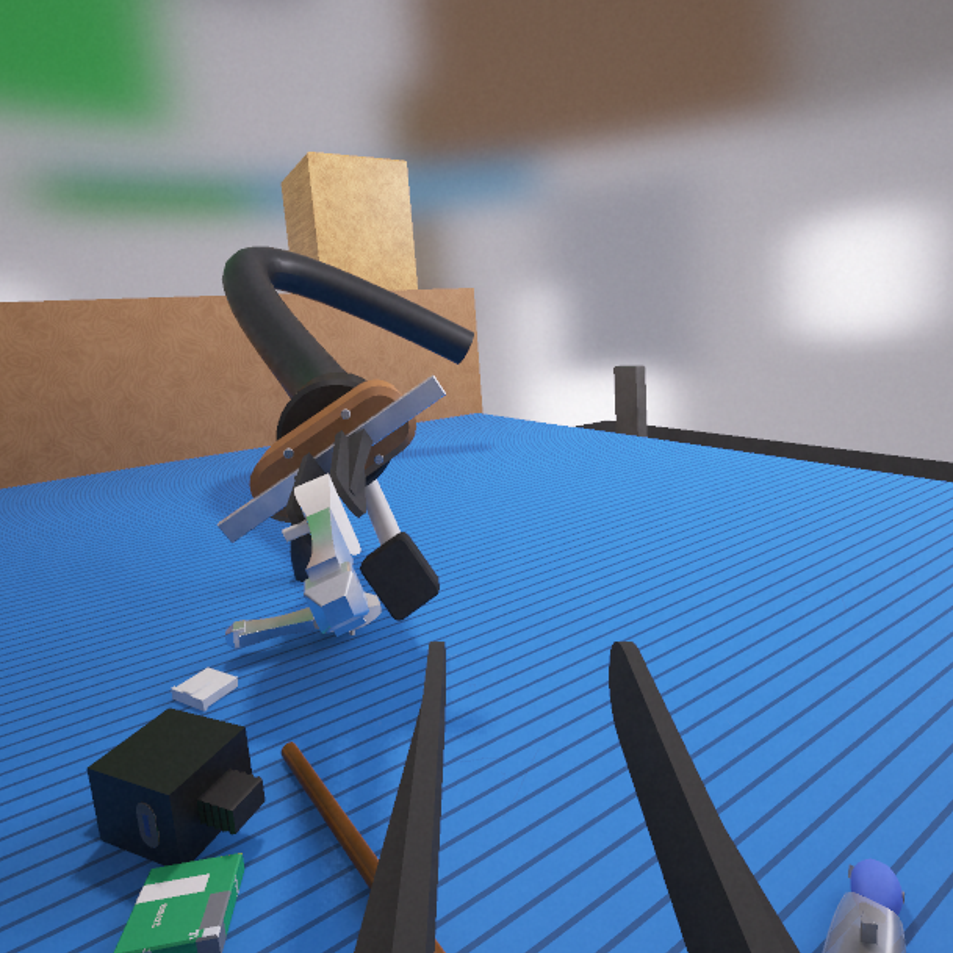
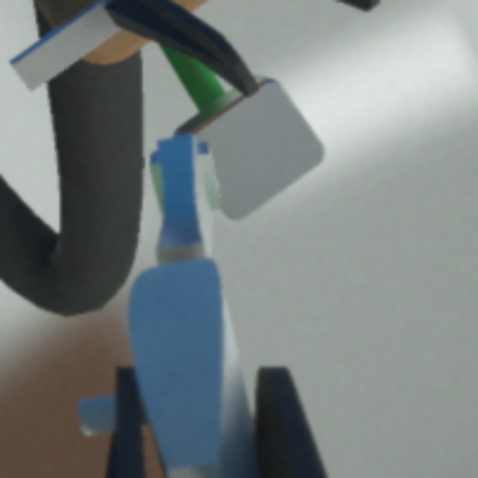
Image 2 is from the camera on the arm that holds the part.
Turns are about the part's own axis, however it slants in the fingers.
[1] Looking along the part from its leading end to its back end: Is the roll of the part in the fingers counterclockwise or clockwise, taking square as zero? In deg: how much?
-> 13 degrees clockwise

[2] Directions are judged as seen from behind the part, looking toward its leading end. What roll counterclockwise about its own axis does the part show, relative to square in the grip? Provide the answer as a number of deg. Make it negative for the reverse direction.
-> 13

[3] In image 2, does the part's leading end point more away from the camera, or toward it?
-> away
